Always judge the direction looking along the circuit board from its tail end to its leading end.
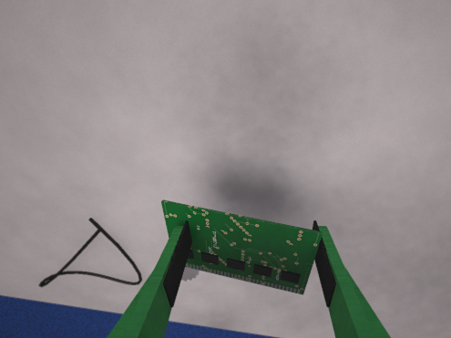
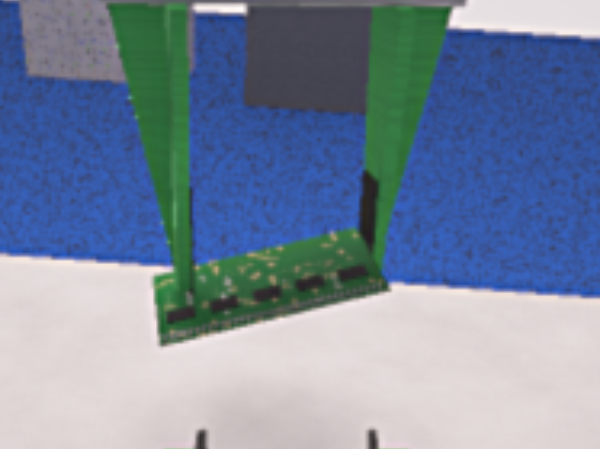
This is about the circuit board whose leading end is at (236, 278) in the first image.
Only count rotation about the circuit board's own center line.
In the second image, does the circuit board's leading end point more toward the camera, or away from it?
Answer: Toward
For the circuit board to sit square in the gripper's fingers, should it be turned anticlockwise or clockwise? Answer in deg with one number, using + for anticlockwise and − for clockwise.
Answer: 13
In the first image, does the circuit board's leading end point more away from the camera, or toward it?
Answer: Away
